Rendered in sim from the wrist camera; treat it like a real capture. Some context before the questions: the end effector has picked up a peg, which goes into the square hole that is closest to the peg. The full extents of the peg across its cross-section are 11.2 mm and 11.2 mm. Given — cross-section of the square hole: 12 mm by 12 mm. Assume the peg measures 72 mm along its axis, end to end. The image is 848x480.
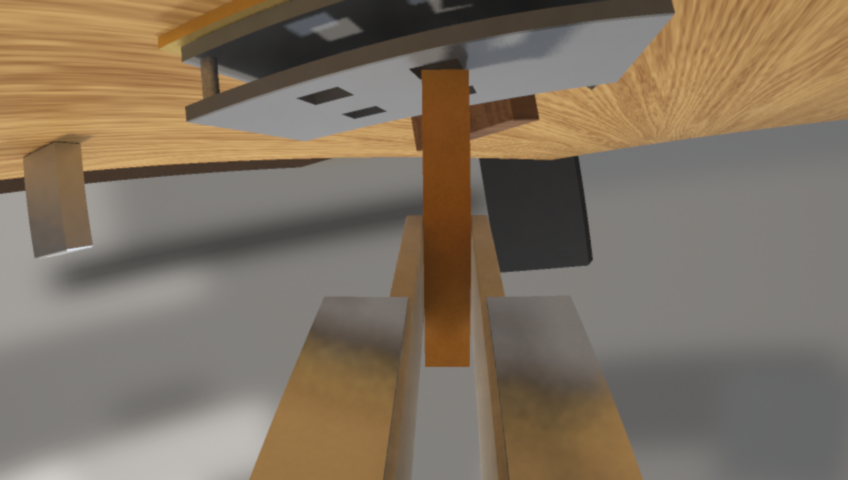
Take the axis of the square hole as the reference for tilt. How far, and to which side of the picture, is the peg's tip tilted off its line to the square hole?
9° to the right

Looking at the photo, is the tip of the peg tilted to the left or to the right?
To the right.

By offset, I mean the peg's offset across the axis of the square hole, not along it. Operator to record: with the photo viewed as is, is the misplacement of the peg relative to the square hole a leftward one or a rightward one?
Rightward
